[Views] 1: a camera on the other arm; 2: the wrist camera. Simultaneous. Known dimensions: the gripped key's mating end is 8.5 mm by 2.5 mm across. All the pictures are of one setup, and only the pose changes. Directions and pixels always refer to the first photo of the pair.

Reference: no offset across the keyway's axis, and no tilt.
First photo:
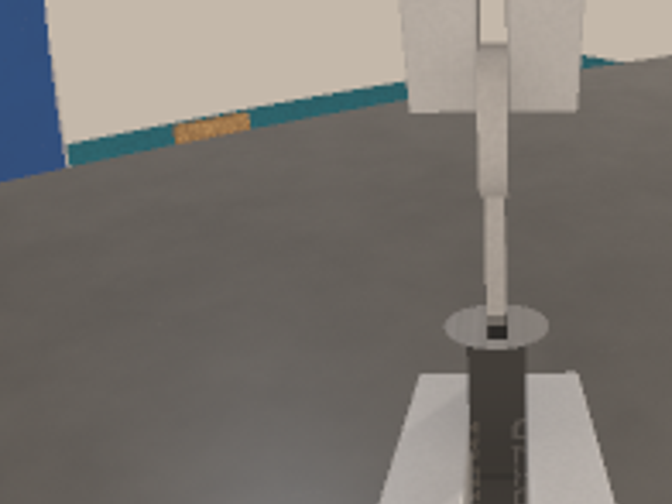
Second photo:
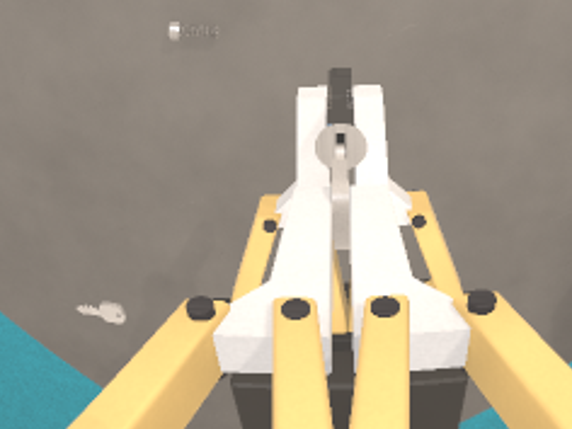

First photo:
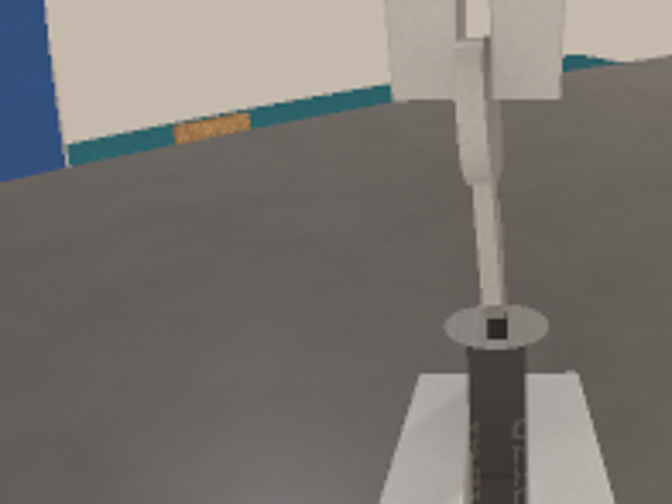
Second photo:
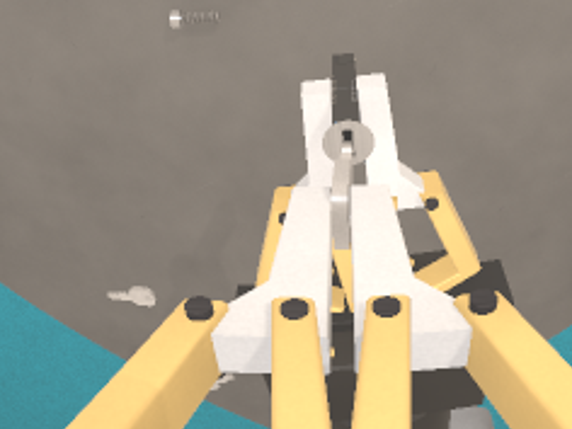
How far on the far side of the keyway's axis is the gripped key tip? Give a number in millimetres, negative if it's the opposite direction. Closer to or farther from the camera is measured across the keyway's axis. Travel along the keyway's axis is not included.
-0.1

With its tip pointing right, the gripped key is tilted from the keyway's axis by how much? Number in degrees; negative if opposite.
4

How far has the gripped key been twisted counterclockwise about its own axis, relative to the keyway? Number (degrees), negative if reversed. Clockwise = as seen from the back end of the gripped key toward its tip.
-5

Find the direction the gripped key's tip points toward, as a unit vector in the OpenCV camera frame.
[0.07, 0.98, 0.18]
